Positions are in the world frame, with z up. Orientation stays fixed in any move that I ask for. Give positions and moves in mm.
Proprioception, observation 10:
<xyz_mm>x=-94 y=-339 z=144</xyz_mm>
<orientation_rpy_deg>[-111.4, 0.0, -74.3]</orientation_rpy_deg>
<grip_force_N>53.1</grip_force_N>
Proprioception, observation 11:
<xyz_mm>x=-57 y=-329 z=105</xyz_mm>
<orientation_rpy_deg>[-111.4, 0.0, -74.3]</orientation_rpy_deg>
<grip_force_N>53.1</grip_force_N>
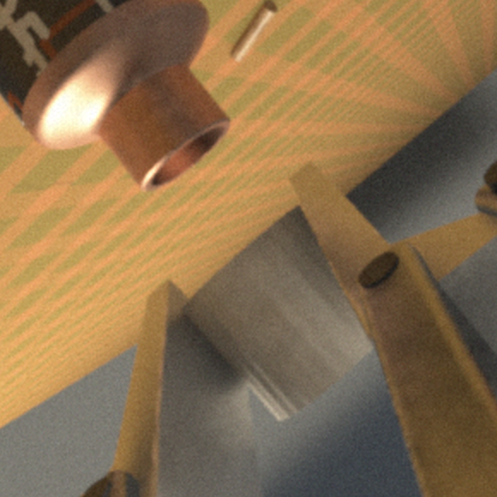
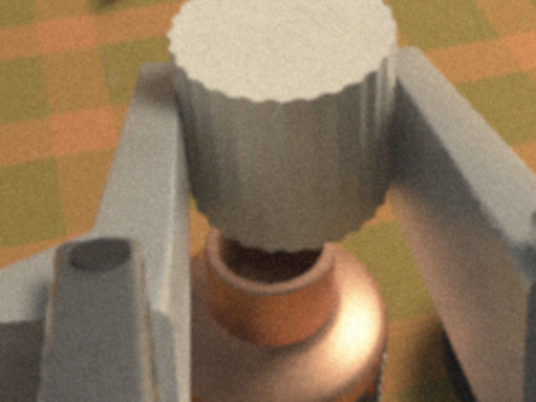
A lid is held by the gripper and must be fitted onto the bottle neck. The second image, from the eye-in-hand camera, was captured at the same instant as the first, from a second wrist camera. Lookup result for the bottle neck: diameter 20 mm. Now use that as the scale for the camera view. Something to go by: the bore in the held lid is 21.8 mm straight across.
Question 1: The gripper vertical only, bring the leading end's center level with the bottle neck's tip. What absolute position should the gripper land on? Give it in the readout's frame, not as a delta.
x=-57 y=-329 z=85

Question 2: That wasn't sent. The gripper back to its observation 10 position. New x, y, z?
x=-94 y=-339 z=144
